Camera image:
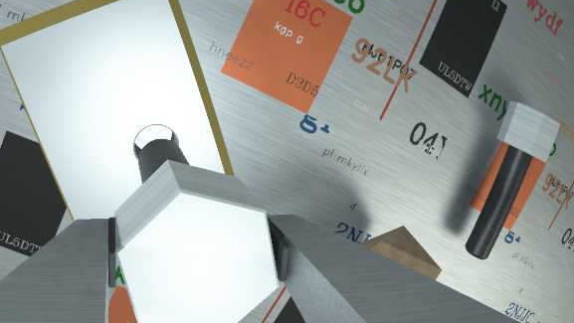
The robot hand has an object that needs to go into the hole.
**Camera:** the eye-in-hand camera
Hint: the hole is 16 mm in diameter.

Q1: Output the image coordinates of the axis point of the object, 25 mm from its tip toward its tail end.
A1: (168, 179)
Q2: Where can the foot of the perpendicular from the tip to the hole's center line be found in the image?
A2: (159, 156)
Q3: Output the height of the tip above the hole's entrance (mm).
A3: 11.8
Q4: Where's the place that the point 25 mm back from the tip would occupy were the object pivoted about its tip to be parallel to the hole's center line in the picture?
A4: (168, 185)
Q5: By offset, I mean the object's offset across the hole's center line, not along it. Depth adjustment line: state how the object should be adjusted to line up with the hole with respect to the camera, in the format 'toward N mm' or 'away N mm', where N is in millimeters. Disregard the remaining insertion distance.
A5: toward 1.4 mm
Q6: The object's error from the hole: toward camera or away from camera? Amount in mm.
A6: Away from camera, 1.4 mm.
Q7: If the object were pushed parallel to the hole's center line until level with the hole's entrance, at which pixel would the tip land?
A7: (157, 150)
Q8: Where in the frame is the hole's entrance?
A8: (156, 146)
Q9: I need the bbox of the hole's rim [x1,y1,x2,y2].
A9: [134, 125, 177, 167]
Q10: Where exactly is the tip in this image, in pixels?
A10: (160, 159)
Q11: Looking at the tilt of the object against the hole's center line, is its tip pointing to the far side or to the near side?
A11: far side
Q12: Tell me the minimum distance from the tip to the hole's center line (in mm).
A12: 1.4
